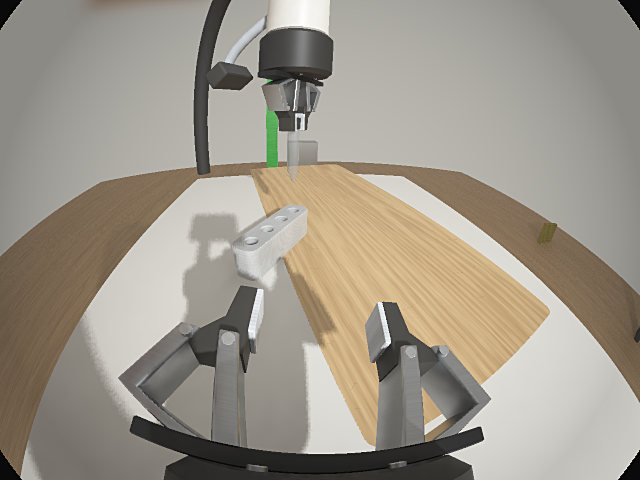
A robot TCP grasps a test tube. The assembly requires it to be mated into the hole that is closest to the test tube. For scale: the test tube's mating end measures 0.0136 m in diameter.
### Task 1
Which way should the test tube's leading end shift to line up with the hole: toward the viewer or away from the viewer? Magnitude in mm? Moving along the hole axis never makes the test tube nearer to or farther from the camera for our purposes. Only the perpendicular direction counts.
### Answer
Unclear from this view: somewhere between 3.0 mm toward and 12.0 mm away. A closer look or another angle would help.
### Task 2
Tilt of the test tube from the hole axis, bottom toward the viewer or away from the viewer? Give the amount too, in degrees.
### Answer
0 degrees
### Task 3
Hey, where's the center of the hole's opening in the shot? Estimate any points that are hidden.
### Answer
x=293, y=210
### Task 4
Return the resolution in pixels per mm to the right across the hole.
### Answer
0.8
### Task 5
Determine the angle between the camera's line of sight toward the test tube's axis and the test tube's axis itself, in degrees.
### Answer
74
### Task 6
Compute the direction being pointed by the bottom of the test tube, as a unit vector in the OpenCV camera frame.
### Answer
[-0.04, 0.86, 0.50]
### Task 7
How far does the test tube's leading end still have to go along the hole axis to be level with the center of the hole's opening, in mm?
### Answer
40.0 mm
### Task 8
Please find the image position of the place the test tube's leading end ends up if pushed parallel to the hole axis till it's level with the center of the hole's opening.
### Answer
x=293, y=209
